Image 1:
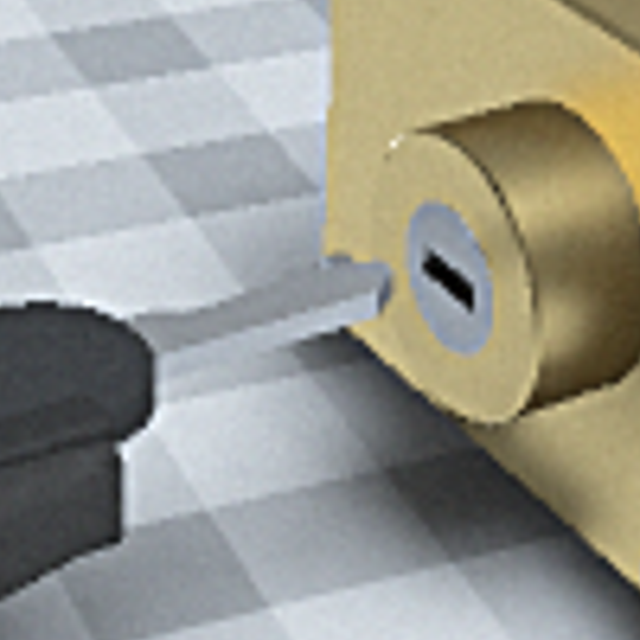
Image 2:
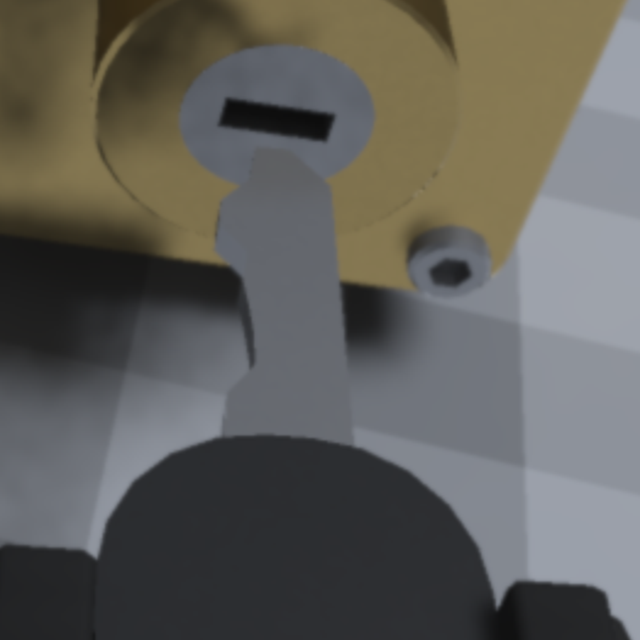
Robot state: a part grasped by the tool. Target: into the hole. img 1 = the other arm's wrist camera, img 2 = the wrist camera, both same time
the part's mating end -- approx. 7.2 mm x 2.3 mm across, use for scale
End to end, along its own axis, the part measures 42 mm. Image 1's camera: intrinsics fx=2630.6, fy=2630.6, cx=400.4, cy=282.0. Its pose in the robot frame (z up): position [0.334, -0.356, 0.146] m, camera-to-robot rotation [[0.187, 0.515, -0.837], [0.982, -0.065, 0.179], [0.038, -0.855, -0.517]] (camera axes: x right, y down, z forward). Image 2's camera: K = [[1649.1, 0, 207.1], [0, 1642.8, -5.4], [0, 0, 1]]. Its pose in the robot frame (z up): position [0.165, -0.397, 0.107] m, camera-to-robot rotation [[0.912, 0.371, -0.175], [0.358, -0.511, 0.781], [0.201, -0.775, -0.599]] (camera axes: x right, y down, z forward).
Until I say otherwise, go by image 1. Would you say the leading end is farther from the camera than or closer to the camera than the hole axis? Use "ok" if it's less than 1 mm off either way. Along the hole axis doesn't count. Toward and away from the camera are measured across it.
ok
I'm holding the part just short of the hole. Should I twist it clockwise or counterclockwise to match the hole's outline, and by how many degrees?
Clockwise, 4 degrees.
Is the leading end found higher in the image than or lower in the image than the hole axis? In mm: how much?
1.6 mm higher
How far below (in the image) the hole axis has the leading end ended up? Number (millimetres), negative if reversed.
-1.6
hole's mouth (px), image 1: (449, 278)
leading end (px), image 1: (386, 276)
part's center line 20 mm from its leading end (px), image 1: (169, 340)
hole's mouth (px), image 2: (276, 119)
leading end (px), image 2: (269, 160)
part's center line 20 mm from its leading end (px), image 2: (282, 412)
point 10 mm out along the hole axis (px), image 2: (282, 226)
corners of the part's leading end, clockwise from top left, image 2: (255, 146), (289, 149), (283, 174), (250, 171)
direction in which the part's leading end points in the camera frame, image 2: [0.00, -0.61, 0.79]
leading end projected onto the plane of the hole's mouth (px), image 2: (267, 103)
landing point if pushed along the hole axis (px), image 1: (443, 260)
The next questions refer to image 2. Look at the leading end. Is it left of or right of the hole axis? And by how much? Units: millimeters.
0.6 mm left
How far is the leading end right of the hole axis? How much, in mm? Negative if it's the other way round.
-0.6
